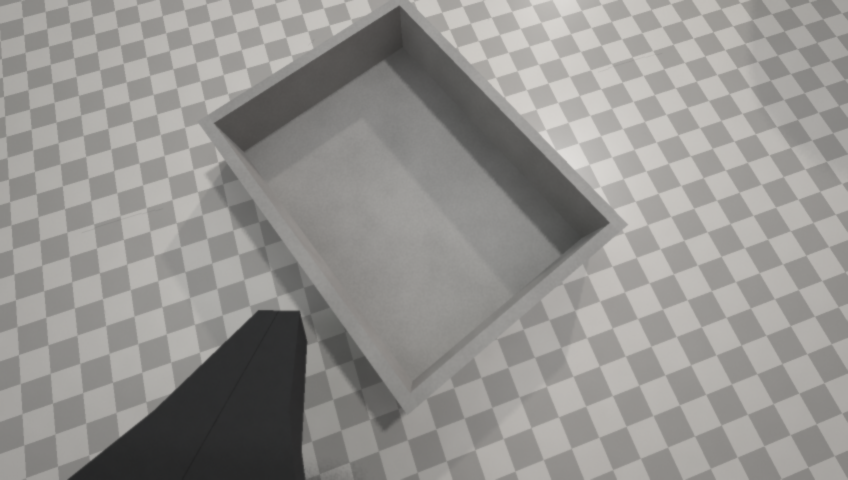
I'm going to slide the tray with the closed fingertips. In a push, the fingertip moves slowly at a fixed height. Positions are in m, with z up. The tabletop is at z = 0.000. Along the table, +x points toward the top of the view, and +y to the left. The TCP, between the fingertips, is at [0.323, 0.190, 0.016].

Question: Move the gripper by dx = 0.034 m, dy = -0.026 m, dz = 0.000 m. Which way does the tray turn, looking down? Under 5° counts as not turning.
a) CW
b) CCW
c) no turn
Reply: c

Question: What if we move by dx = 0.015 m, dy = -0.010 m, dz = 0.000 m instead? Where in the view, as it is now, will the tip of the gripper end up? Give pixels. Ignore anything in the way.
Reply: [320, 276]

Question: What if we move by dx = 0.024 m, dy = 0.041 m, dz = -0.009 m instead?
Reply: [186, 252]
